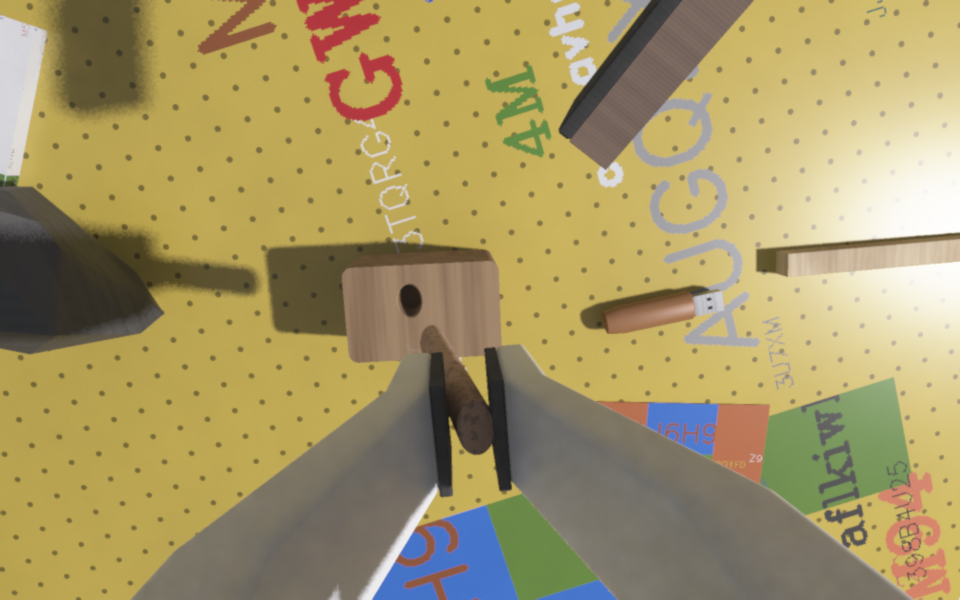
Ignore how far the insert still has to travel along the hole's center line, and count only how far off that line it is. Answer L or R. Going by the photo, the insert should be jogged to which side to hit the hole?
L
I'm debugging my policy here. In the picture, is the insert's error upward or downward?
Downward
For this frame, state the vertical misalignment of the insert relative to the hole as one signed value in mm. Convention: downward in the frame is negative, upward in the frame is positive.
-5.1 mm
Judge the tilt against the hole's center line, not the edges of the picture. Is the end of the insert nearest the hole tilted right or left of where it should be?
left
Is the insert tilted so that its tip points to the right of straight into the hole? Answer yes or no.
no
